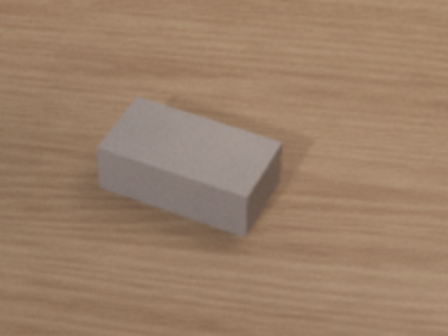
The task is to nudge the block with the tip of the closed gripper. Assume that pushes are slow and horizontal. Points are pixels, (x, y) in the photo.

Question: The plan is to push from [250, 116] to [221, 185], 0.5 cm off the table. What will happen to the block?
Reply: It slides, and turns clockwise by about 35° (seen from above).

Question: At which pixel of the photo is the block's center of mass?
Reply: [190, 165]

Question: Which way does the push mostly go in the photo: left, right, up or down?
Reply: down
